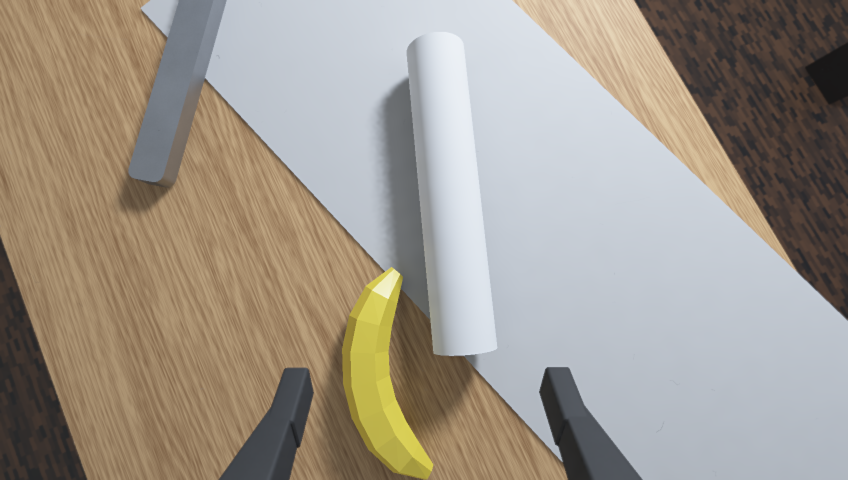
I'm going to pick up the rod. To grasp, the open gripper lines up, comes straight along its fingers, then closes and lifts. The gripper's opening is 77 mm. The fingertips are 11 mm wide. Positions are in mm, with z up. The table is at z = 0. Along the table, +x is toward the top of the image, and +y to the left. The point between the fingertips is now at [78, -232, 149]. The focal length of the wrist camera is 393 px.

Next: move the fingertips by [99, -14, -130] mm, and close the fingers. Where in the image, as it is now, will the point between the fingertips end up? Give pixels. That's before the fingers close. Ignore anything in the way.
[441, 191]

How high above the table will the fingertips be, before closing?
19 mm

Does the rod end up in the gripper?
Yes
